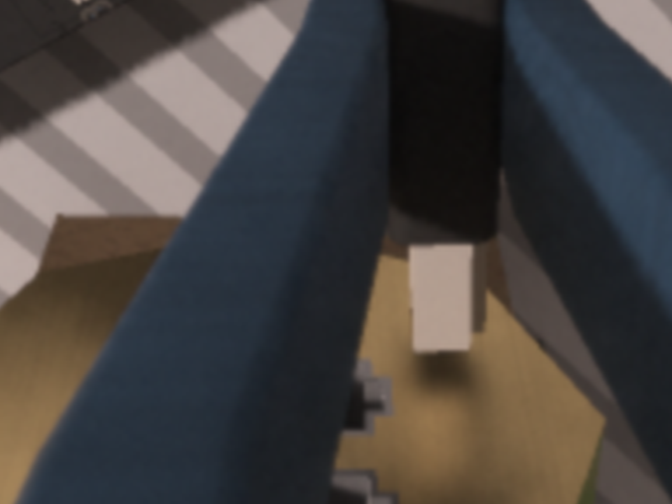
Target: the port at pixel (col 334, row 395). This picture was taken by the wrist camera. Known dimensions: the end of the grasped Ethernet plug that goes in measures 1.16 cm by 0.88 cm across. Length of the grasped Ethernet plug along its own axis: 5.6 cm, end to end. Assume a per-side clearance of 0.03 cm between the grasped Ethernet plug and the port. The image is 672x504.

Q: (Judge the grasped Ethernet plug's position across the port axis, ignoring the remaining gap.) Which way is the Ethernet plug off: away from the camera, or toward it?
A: away

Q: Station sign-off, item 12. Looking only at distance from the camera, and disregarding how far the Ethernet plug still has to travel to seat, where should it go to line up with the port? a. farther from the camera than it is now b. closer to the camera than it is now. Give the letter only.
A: b

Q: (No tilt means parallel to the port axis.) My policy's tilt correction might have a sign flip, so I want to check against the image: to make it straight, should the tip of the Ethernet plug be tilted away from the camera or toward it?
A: The tip should be tilted away from the camera.

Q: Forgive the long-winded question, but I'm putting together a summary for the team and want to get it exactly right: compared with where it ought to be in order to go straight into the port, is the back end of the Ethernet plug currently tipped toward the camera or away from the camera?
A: Away

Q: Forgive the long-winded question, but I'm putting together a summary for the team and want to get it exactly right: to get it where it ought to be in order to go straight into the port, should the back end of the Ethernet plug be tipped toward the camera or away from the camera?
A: Toward

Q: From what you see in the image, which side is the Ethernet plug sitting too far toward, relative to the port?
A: The right

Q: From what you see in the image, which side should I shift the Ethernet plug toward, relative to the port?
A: The left

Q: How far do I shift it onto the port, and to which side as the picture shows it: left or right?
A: 11.9 mm to the left

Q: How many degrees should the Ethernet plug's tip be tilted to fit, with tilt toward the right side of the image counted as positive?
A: -2.9°

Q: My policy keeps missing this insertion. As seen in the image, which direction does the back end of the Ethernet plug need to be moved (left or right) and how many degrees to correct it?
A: Right, 2.9 degrees

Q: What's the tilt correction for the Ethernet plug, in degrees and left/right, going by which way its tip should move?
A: 2.9° left
